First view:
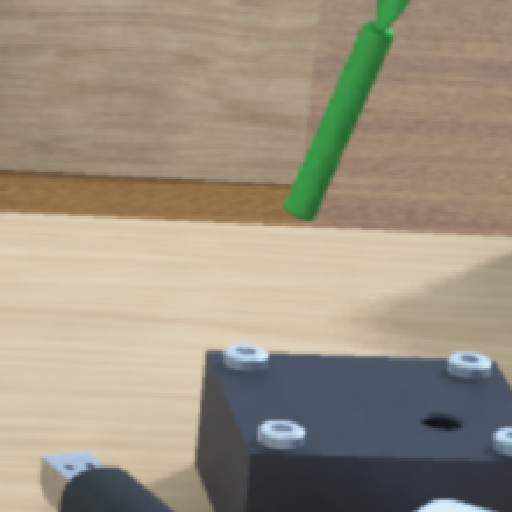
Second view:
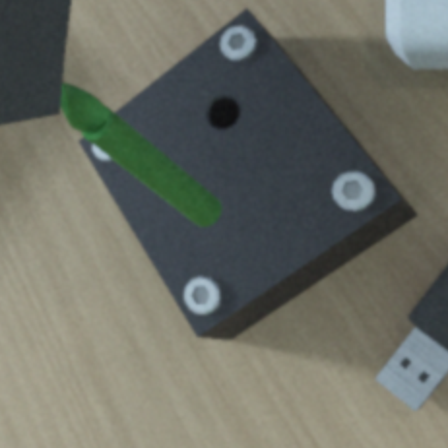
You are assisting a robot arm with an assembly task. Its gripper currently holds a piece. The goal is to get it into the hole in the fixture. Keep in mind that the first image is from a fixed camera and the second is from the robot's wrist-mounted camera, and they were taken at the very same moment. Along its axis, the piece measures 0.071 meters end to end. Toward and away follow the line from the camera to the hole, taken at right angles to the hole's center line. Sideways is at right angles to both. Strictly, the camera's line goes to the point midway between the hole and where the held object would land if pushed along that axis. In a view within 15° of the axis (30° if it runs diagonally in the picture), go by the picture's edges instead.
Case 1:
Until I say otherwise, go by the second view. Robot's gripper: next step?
Swing the piece's rear end 7.2 degrees down in the image and 16.0 degrees toward the camera, pivoting on its leading end. Shift the piece 16.4 mm up in the image and 19.5 mm away from the camera. Then guide it straight in.

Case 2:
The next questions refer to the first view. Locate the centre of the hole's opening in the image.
[442, 421]

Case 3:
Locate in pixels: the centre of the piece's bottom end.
[297, 214]

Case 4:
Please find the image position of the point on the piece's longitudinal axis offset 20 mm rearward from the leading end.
[349, 97]

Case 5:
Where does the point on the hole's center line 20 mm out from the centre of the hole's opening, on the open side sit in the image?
[456, 299]

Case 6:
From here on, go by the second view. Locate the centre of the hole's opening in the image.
[223, 112]

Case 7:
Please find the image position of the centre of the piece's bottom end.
[208, 212]

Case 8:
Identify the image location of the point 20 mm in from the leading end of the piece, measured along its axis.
[141, 158]

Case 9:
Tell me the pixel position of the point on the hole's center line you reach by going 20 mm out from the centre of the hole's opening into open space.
[186, 85]

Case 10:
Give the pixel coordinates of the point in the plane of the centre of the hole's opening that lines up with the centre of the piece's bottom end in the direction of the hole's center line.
[263, 236]

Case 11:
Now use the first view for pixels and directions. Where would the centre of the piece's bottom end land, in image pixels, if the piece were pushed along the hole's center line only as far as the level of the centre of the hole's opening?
[278, 399]
